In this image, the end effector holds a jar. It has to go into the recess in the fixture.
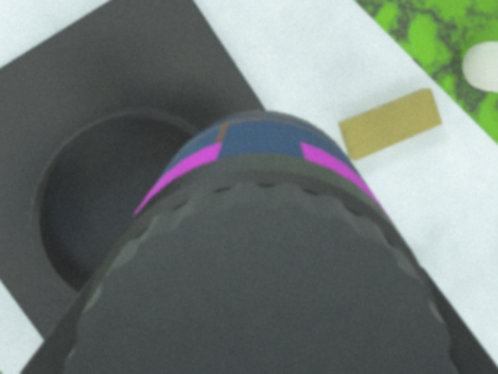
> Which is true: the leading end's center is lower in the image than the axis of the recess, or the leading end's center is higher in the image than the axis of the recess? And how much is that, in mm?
11.8 mm higher
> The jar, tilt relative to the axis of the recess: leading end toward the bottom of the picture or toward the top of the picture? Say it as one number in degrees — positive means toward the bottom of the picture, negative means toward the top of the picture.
-3.4
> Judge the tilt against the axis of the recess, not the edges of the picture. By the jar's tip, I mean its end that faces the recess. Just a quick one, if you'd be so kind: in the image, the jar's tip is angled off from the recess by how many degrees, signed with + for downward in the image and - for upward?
-3.4°
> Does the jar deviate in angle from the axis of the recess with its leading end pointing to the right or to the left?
right
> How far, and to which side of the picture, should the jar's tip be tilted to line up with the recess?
14.4° to the left
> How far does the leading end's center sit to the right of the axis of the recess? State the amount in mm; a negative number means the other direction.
35.8
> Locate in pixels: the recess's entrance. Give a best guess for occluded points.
(137, 212)
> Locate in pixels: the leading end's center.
(261, 211)
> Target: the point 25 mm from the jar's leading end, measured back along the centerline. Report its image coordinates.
(261, 240)
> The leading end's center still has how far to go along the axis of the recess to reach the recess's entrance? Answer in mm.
Can't tell exactly from nearly end-on: roughly 43 to 69 mm. A side view would help.
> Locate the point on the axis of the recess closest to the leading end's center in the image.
(144, 259)
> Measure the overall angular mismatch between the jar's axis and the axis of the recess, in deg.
14.8
